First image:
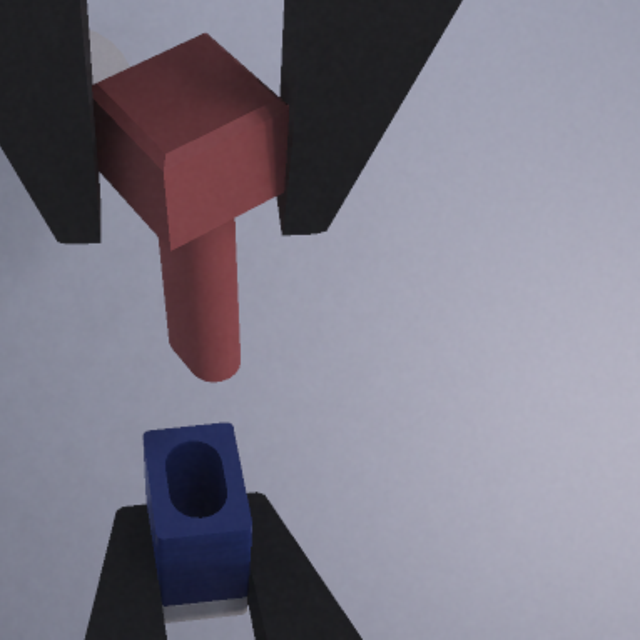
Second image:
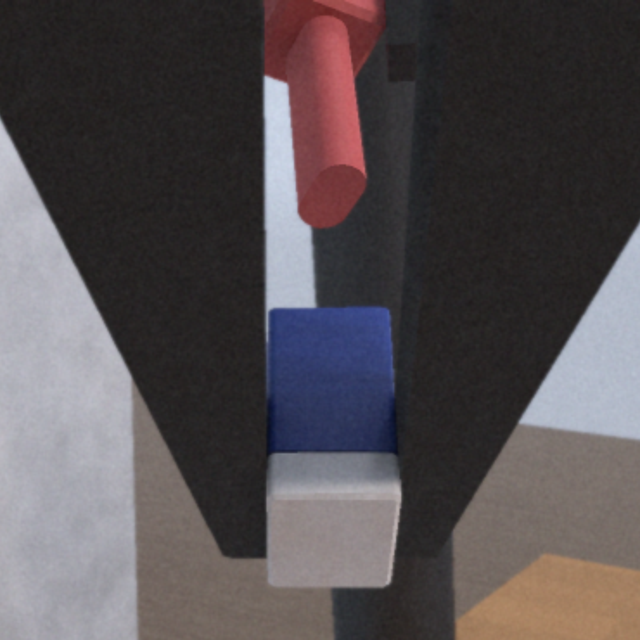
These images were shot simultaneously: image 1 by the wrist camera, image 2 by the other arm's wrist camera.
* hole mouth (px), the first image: (195, 478)
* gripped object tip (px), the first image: (204, 349)
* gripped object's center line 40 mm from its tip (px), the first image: (186, 105)
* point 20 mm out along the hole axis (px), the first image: (195, 390)
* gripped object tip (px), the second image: (331, 197)
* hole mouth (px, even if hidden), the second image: (326, 360)
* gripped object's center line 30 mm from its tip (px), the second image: (315, 42)
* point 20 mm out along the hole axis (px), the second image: (323, 230)
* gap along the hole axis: 26.8 mm
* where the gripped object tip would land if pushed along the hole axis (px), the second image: (337, 366)
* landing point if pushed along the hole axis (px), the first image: (203, 470)
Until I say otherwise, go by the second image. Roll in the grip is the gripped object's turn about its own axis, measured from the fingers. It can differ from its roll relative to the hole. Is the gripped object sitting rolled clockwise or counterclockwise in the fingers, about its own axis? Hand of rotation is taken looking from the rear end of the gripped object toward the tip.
counterclockwise
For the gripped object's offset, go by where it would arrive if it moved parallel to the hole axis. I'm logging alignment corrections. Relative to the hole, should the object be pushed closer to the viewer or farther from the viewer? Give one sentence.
It should be pushed closer to the viewer.
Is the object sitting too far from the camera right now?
Yes
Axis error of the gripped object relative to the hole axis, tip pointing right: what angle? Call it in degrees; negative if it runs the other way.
2.8
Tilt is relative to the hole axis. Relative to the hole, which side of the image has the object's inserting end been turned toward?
Right
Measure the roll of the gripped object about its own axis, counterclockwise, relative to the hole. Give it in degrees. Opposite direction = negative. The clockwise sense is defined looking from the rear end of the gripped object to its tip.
25.5
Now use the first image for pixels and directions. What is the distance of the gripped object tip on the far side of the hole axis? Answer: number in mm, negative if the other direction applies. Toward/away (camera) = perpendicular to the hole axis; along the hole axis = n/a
1.3
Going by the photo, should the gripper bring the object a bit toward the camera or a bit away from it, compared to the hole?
A bit toward the camera, 1.3 mm.
